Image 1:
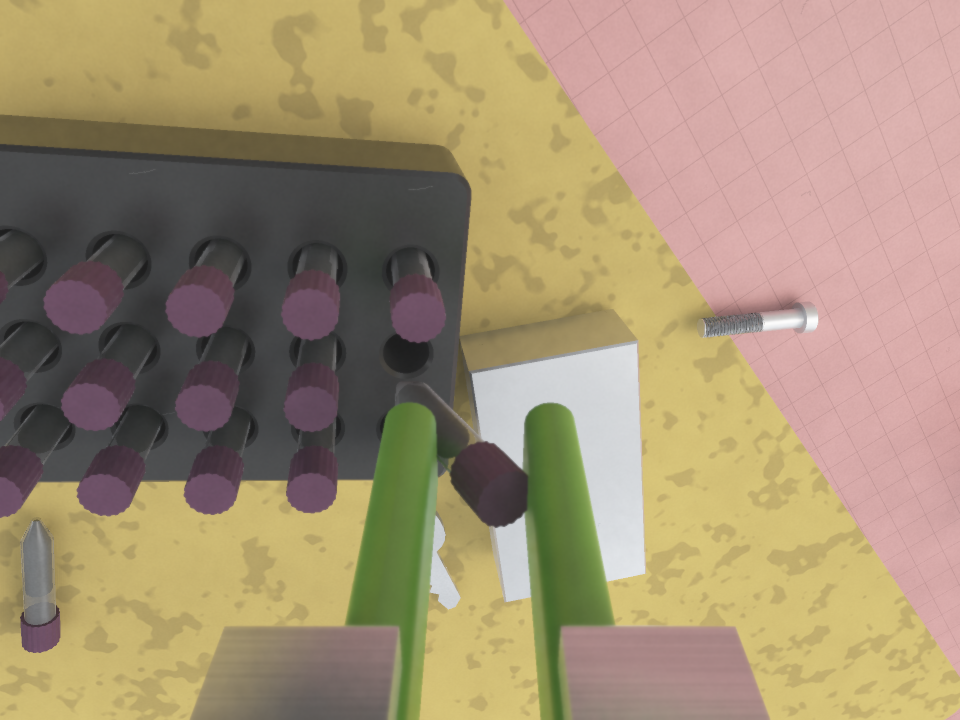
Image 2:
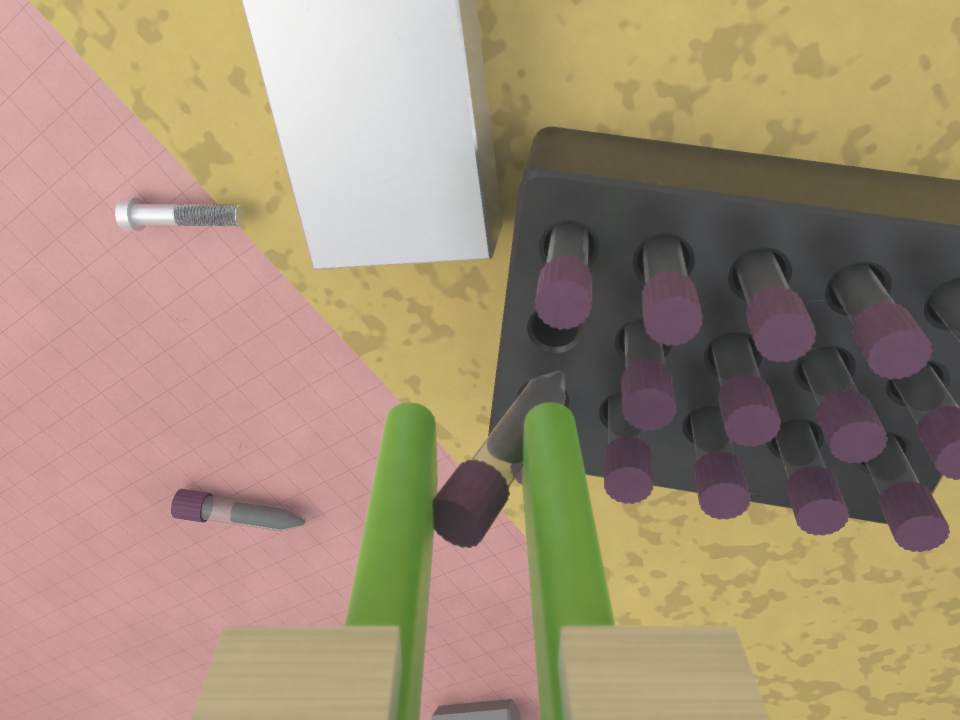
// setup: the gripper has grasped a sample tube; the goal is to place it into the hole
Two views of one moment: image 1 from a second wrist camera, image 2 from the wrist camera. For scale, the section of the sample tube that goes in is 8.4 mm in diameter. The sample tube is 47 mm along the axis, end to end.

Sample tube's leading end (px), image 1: (400, 386)
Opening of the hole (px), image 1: (406, 354)
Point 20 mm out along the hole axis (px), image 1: (411, 395)
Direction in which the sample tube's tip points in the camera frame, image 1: [-0.45, -0.36, 0.82]
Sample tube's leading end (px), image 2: (559, 374)
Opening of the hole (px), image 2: (554, 328)
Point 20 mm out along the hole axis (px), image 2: (549, 376)
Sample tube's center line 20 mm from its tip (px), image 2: (521, 429)
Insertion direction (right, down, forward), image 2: [0.14, -0.53, 0.84]
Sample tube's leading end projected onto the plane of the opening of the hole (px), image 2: (563, 333)
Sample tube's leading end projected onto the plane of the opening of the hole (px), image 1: (397, 351)
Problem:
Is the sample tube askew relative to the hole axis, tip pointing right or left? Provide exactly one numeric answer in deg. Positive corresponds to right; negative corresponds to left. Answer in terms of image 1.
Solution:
-18.7
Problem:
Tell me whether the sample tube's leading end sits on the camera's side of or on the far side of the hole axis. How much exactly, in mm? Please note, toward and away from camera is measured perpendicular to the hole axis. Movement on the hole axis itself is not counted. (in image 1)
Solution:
1.1 mm to the camera's side
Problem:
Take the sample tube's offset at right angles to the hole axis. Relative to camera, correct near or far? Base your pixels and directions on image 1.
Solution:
Far
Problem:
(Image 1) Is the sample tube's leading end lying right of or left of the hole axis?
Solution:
Left
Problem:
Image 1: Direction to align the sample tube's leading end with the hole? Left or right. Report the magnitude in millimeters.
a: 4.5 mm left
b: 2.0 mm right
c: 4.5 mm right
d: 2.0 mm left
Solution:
b
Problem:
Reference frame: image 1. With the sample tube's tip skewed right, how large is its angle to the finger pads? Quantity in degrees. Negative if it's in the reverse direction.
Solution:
-26.7
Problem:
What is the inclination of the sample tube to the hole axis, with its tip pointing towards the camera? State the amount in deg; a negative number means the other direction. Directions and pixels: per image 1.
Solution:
-1.2
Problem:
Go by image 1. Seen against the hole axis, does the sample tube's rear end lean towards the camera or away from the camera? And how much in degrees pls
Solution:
1.2 degrees towards
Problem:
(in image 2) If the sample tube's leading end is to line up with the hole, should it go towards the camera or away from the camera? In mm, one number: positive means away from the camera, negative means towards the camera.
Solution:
-1.0
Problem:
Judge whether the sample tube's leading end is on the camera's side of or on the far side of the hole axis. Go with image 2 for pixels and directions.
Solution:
Far side
